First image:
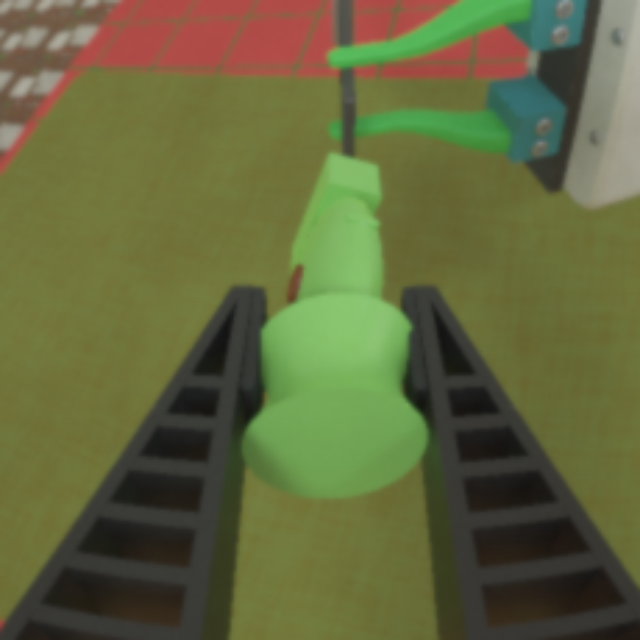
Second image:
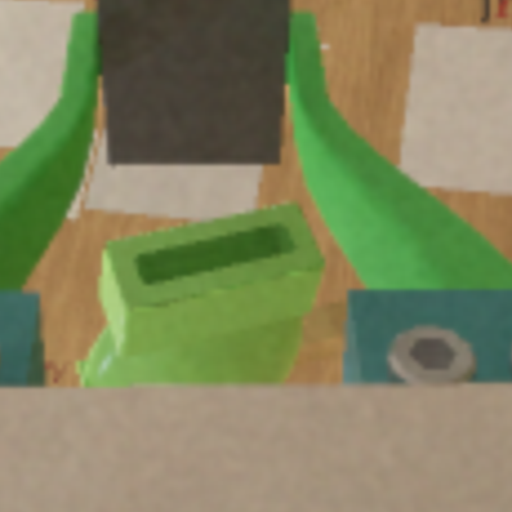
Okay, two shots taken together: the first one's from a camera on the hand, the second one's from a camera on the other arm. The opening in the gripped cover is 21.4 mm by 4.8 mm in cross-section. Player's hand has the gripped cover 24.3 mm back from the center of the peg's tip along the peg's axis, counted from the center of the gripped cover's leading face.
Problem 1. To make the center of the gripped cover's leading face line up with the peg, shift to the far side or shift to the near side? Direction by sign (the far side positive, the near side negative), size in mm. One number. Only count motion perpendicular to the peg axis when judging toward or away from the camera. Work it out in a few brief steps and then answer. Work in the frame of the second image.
The second image: leading end at (215, 253), peg at (194, 158)
The first image: leading end at (333, 208), peg at (348, 133)
Let g be the gap along the axis, d the offset away from the second image's camera, and s the offset to the right in the second image
s ≈ 2.8 mm
In the second image it looks 12.3 mm out along the axis: 0.63 g - 0.78 d + 0.01 s = 12.3
In the first image it looks -4.0 mm across the axis (right is positive): -1.0 d - 0.03 s = -4.0
Solving: g = 24.3 mm, d = 3.9 mm
Answer: -3.9
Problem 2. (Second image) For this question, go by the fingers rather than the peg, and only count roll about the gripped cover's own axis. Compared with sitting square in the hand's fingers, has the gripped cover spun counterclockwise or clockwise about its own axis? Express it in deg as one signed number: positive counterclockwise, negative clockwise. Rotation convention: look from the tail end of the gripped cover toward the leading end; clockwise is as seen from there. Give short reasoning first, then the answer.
Across its leading end, its midline runs from (114, 275) to (312, 231)
Square in the fingers, that would run from (110, 247) to (319, 259)
So it's rolled about 18° clockwise
Answer: -18
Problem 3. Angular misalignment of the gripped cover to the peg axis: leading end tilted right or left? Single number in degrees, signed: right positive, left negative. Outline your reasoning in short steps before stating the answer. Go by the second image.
Leading end at (215, 253)
30 mm back along its center line: (192, 370)
If it were straight, that would be at (213, 372)
The difference has a component of 21.6 px left
At about 6.81 px/mm, that's 21.6 / 6.81 = 3.2 mm
Its tail end leans asin(3.2 / 30) = 6° that way, so its leading end points right
Answer: +6
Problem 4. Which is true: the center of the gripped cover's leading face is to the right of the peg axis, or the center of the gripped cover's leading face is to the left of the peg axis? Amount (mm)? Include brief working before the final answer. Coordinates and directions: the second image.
Leading end at (215, 253), peg at (194, 158)
Gap along the axis ≈ 24.3 mm
Pushed straight on, it lands at (218, 133)
Its miss has a component of 23.7 px right
Scale that way ≈ 8.54 px/mm
Offset = 23.7 / 8.54 = 2.8 mm
Answer: right, 2.8 mm
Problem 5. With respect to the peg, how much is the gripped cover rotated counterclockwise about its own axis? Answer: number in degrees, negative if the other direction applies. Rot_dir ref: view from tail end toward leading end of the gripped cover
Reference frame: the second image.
-18
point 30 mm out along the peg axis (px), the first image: (352, 216)
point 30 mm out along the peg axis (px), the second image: (194, 302)
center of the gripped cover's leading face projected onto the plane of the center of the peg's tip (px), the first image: (333, 143)
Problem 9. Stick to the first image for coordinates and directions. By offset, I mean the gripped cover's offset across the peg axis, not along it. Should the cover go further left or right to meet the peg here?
right
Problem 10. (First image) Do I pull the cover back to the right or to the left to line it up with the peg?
right
